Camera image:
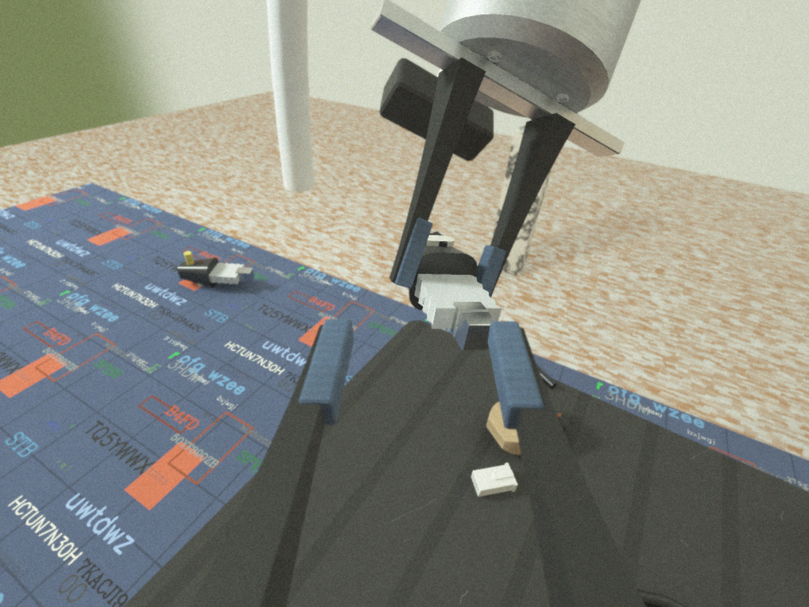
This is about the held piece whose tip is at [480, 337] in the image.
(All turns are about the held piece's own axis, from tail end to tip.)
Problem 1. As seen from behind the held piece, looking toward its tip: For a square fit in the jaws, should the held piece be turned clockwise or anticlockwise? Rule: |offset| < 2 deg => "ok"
Anticlockwise
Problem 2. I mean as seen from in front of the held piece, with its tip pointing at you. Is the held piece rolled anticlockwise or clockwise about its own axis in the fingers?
Anticlockwise
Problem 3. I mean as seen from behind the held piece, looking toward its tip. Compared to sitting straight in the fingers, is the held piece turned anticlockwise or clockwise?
Clockwise
